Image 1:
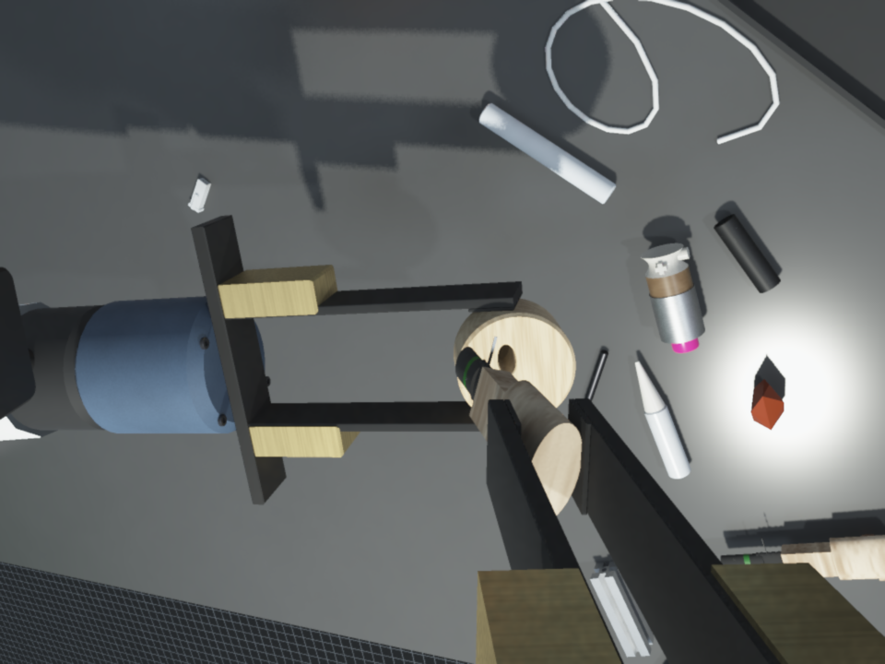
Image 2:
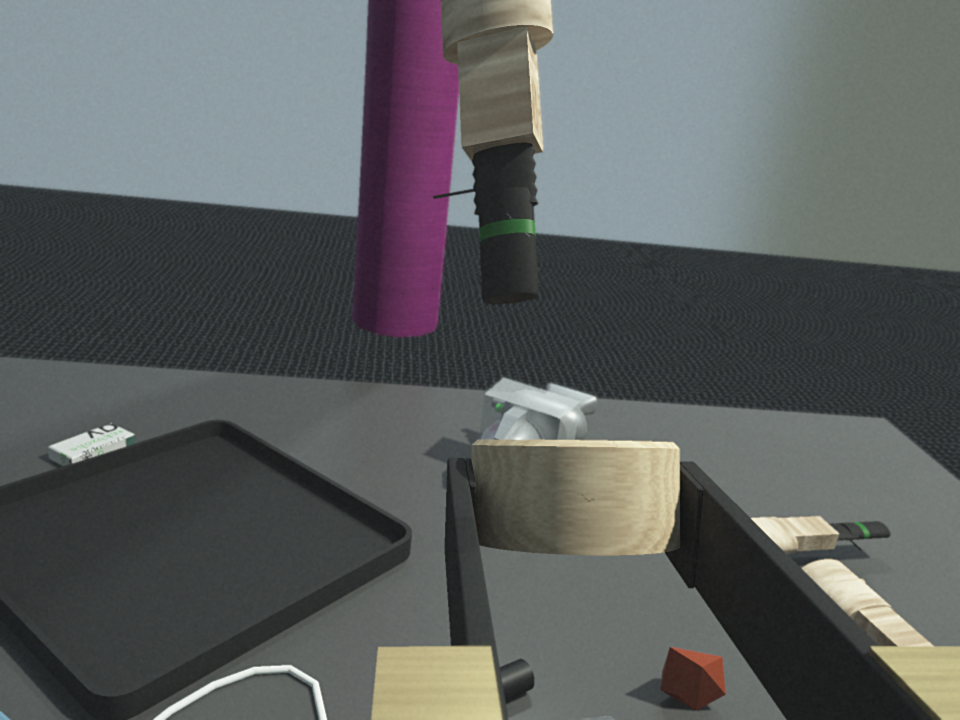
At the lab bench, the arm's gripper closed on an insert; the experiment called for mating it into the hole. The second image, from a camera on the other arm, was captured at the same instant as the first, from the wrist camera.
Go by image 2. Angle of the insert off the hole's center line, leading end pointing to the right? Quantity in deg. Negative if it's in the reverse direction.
4
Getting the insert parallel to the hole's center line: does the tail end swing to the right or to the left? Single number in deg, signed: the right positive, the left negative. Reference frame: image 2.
4
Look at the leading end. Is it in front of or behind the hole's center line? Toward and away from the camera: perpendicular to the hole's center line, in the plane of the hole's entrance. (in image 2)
In front
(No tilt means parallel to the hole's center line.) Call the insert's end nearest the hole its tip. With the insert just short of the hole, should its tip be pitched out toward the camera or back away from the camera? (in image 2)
Back away from the camera
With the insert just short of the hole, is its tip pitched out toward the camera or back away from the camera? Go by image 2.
Out toward the camera
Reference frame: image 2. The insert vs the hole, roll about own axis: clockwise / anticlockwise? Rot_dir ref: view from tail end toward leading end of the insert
Clockwise
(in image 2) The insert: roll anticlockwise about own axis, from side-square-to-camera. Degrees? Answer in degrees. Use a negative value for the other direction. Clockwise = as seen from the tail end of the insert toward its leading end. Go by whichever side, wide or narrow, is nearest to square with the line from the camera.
-15
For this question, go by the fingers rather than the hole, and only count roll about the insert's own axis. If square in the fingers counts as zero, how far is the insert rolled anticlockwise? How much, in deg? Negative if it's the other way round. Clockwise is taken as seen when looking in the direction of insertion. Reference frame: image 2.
-14
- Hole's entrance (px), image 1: (507, 360)
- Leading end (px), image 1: (464, 362)
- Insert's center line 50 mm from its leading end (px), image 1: (506, 414)
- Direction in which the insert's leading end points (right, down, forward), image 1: [-0.19, -0.23, 0.95]
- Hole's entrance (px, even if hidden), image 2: (554, 440)
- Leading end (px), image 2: (510, 298)
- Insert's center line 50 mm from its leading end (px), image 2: (498, 73)
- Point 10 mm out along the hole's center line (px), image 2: (554, 393)
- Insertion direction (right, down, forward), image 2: [-0.02, 0.99, -0.11]
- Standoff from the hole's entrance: 27.2 mm
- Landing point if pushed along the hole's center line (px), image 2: (508, 439)
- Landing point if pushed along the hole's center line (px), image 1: (458, 336)
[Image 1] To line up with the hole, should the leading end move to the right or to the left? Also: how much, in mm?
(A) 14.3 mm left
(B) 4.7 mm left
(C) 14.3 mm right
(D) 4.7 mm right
C
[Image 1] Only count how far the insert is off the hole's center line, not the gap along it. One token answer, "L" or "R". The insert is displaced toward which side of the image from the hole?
L
